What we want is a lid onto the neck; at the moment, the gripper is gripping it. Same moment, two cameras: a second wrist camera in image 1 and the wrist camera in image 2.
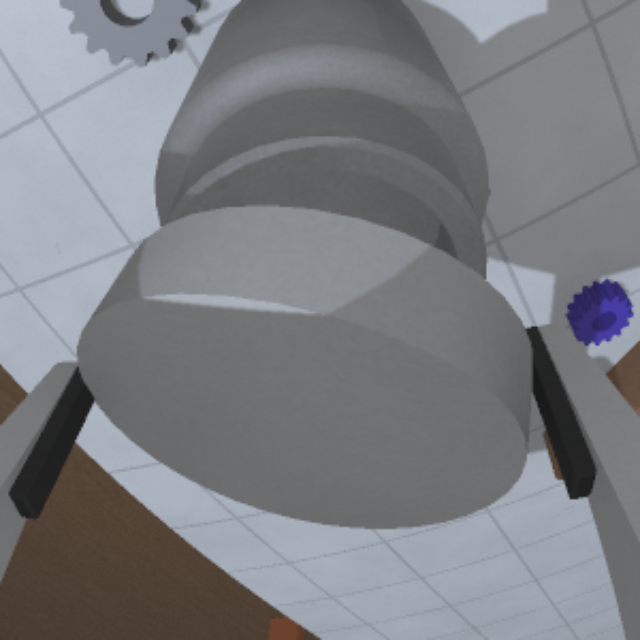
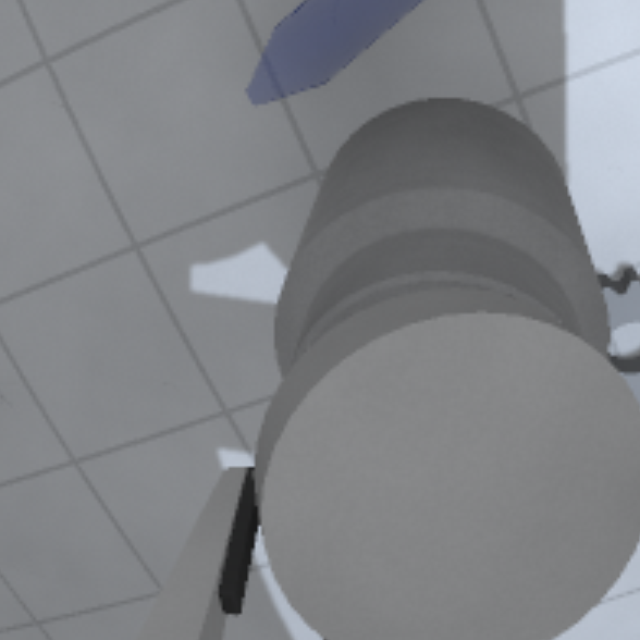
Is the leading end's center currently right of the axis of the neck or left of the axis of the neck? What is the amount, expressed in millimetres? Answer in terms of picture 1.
0 mm
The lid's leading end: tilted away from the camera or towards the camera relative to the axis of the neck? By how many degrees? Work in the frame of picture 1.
11° towards
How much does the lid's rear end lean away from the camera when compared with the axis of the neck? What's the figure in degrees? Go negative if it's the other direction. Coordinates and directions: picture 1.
11
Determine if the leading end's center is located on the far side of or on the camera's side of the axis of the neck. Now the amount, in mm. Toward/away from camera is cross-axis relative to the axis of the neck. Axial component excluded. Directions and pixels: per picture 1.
0 mm
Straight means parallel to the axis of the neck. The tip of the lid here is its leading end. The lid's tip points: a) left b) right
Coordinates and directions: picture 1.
b
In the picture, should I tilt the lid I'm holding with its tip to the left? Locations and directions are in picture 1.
Yes
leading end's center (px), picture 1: (316, 358)
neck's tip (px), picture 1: (321, 289)
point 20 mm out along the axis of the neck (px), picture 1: (319, 384)
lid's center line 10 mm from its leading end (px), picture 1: (295, 421)
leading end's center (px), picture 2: (443, 469)
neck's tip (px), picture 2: (440, 417)
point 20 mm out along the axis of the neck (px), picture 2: (440, 489)
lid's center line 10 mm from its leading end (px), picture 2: (461, 498)
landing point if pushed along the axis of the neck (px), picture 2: (443, 416)
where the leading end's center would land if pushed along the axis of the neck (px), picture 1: (318, 290)
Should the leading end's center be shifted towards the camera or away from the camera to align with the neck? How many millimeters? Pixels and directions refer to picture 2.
0 mm
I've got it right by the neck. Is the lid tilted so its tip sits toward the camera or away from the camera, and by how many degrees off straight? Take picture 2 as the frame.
Tip away from the camera, 10°
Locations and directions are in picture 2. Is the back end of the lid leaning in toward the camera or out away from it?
toward
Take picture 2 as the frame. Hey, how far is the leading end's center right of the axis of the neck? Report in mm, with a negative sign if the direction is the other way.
0
